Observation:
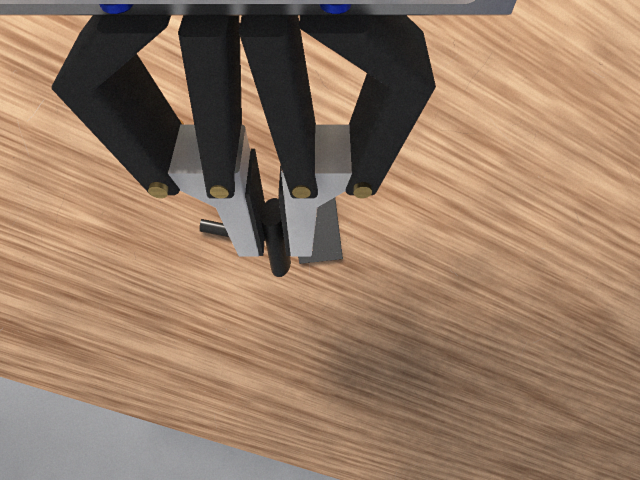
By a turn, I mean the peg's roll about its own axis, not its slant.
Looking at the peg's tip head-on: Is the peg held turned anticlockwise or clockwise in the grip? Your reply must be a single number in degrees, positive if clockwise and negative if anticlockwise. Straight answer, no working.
-8
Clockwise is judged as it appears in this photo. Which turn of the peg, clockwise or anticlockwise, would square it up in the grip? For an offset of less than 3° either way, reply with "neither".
anticlockwise
